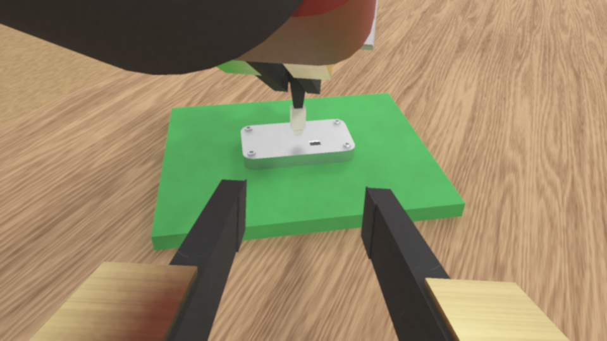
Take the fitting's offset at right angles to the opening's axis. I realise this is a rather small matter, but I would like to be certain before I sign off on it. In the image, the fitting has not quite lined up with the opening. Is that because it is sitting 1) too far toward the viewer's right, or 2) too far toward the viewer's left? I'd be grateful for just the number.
2
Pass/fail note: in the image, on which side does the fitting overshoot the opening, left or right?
Left
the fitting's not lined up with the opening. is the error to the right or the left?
to the left
